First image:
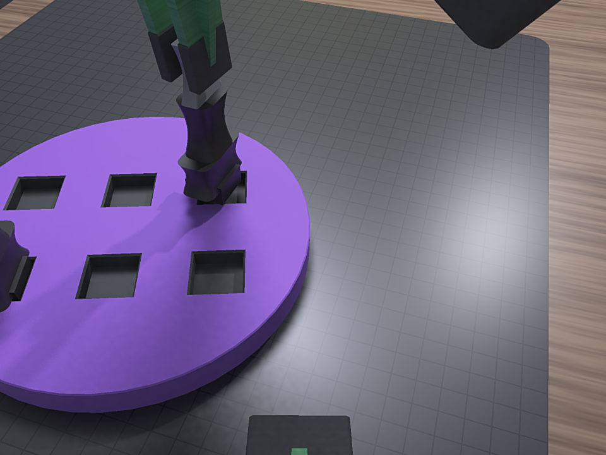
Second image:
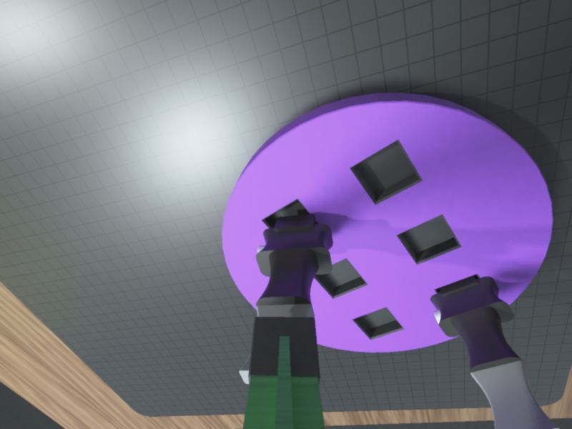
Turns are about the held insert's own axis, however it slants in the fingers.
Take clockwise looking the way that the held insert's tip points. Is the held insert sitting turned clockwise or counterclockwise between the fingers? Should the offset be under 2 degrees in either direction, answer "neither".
Counterclockwise

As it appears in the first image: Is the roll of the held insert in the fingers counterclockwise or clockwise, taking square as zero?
Counterclockwise

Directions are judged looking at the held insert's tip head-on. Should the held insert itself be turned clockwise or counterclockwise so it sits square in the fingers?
Counterclockwise

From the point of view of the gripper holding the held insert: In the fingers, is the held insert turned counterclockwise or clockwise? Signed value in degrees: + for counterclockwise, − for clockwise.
12
